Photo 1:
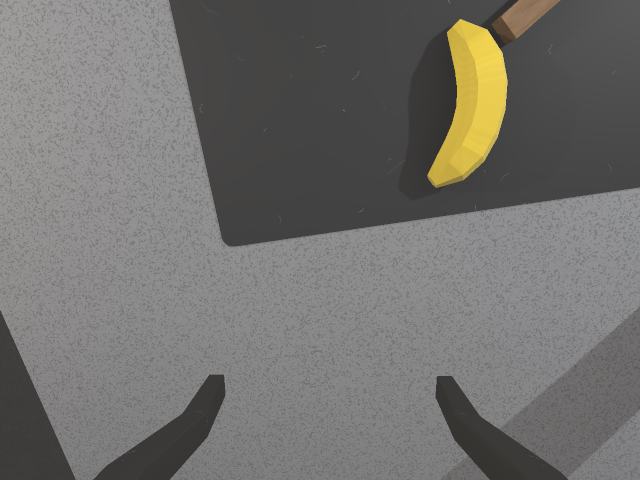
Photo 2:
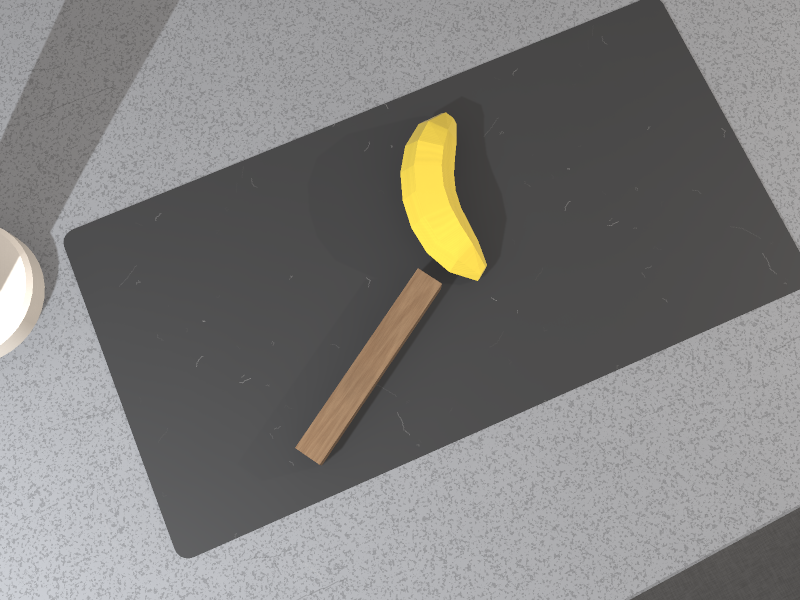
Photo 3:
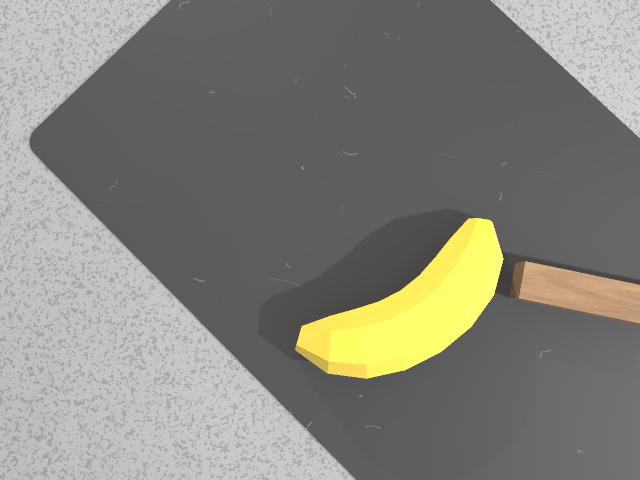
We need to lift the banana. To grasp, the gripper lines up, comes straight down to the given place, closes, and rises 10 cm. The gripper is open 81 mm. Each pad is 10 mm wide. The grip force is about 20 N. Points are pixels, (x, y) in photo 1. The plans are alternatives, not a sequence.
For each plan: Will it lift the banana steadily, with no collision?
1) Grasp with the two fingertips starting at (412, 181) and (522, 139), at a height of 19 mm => No.
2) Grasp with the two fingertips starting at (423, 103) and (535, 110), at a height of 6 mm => Yes.
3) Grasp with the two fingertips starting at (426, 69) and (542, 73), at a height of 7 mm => Yes.
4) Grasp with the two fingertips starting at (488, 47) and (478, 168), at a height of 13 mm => No.
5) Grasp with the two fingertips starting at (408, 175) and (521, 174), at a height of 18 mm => No.
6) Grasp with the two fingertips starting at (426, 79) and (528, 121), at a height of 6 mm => Yes.
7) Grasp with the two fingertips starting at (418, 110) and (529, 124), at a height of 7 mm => Yes.
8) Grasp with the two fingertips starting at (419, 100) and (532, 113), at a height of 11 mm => Yes.
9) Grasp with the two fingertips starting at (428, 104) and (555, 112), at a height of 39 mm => No.
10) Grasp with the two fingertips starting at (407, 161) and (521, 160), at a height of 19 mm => No.
